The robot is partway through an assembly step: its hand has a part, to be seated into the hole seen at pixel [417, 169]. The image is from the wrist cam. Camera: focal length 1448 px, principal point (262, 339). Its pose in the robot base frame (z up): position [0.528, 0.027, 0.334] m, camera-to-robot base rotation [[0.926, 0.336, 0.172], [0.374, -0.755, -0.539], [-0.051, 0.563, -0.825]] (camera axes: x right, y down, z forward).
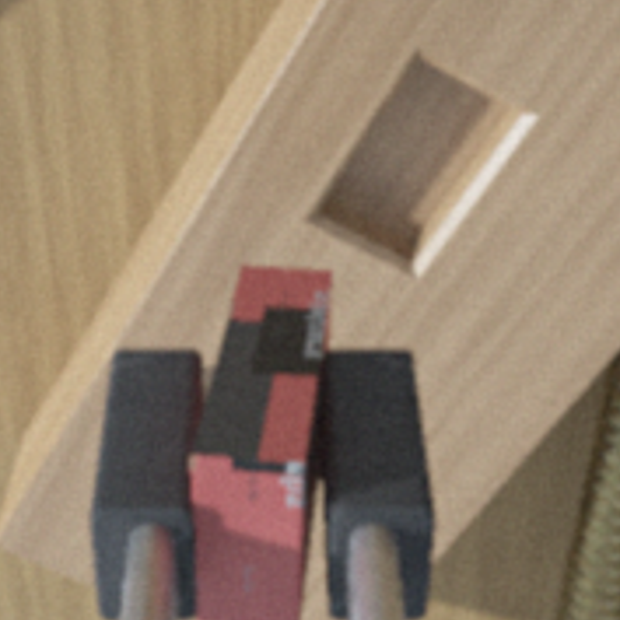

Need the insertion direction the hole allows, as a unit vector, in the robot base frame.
[0.00, 0.00, -1.00]
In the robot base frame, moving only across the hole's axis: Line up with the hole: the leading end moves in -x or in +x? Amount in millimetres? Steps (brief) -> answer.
Move right ≈ 16.1 mm, along [0.91, 0.41, 0.00]
Move away from the camera ≈ -8.5 mm, along [0.41, -0.91, 0.00]
x: 16.1 × 0.91 + -8.5 × 0.41 = 11.2 mm
So: 11.2 mm +x
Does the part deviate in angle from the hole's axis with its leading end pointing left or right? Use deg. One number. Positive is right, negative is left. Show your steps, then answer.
Leading end at (285, 343)
30 mm back along its center line: (256, 500)
If it were straight, that would be at (274, 513)
The difference has a component of 17.6 px left
At about 10.02 px/mm, that's 17.6 / 10.02 = 1.8 mm
Its rear end leans asin(1.8 / 30) = 3° that way, so its leading end points right
So: 3
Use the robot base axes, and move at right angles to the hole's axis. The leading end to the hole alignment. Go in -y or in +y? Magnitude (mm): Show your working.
Move right ≈ 16.1 mm, along [0.91, 0.41, 0.00]
Move away from the camera ≈ -8.5 mm, along [0.41, -0.91, 0.00]
y: 16.1 × 0.41 + -8.5 × -0.91 = 14.3 mm
So: 14.3 mm +y
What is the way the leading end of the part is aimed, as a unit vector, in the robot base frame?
[0.07, -0.02, -1.00]
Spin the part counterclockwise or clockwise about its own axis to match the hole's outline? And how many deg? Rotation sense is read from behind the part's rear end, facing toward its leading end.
29° clockwise
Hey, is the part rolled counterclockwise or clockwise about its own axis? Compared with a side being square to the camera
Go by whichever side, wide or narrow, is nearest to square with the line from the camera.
Counterclockwise
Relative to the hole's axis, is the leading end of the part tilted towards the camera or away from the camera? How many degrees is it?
3° away
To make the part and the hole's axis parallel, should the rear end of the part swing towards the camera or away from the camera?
Away
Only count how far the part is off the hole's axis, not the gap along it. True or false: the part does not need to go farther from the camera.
True
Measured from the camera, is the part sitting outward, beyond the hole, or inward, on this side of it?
Outward
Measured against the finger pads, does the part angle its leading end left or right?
Right
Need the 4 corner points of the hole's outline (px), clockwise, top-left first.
(419, 61), (523, 118), (414, 268), (315, 217)
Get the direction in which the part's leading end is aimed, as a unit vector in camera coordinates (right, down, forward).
[0.11, -0.52, 0.85]
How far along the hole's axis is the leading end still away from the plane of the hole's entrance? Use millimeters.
27.1 mm
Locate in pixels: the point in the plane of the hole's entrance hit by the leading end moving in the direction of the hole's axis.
(293, 227)
